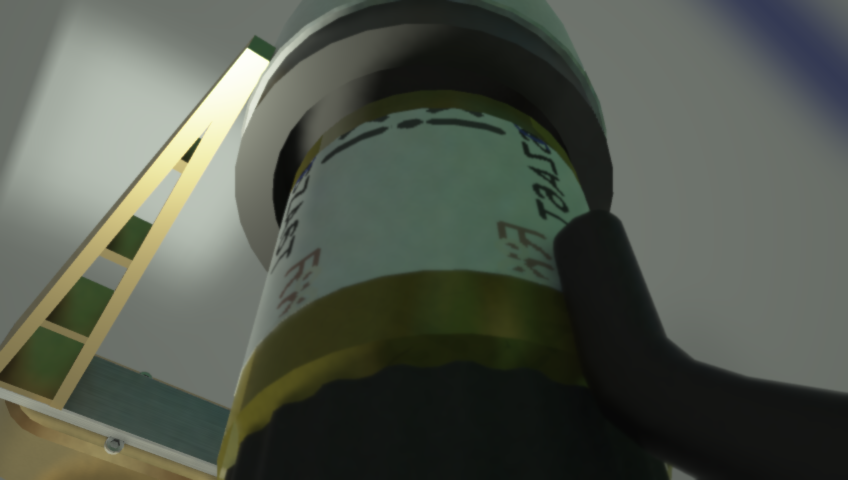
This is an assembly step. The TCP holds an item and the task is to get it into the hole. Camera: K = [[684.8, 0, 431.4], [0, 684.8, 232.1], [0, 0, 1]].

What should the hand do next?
Shift the item 2.8 mm away from the camera. Then guide it straight in.
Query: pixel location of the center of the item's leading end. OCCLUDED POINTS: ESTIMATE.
(435, 217)
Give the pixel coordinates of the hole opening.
(424, 208)
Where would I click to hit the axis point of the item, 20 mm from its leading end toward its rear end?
(438, 301)
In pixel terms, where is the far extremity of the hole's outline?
(426, 318)
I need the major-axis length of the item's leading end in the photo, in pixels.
263
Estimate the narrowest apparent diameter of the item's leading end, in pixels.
215
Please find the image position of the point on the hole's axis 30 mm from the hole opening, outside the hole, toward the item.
(424, 332)
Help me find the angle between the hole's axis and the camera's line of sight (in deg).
34
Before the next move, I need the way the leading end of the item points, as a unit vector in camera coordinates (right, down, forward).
[-0.02, -0.59, 0.80]
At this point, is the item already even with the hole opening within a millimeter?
No
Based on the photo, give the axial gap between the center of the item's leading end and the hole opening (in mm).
6.8
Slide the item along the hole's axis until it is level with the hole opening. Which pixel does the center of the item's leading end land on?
(435, 194)
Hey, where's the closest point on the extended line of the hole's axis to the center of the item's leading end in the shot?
(424, 231)
